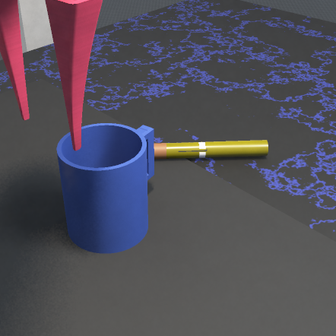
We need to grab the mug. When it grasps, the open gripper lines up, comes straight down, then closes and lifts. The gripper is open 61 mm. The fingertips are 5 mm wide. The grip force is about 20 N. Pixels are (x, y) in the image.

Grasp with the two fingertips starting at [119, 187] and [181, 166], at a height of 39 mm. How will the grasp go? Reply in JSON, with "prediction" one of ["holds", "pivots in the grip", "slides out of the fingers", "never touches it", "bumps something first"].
{"prediction": "holds"}
